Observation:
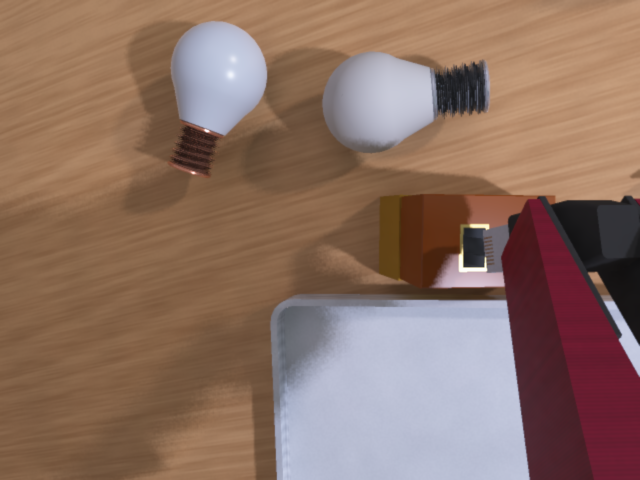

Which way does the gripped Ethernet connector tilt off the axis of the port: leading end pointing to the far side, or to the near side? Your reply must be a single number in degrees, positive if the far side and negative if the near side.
-5
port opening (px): [474, 247]
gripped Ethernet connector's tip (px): [494, 251]
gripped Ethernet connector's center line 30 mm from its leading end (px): [584, 236]
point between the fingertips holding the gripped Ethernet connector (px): [566, 225]
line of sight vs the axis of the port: 27 deg
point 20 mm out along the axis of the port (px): [510, 253]
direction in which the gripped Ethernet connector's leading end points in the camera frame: [-0.25, 0.12, 0.96]
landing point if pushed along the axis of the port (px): [473, 247]
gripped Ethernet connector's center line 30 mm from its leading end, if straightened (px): [569, 263]
